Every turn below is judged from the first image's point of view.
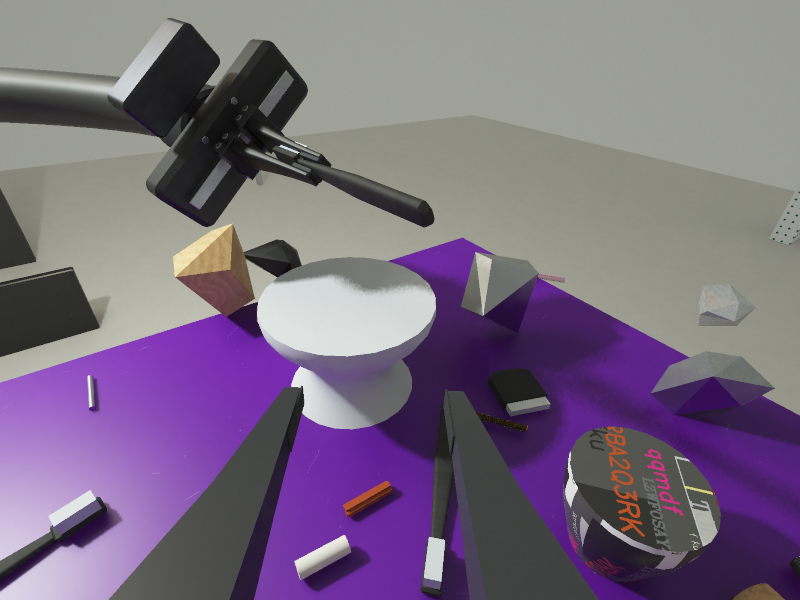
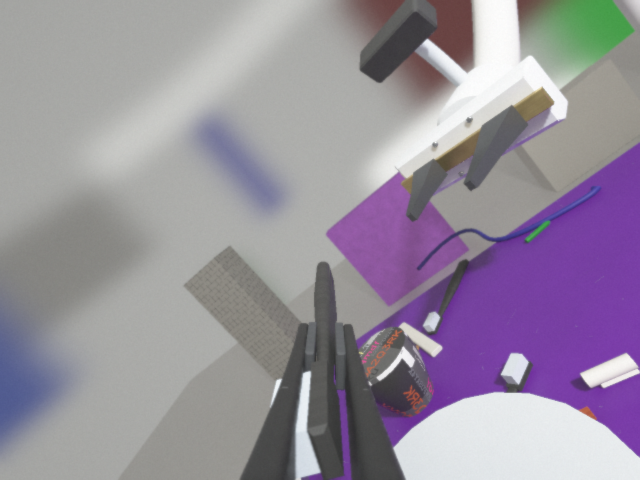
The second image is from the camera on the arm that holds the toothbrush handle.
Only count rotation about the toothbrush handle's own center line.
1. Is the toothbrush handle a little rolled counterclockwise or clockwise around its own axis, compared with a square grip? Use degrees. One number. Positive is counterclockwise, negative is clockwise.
-17
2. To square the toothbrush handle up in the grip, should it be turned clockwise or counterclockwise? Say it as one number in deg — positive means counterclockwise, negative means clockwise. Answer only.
17
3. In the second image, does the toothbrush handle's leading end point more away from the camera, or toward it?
Away
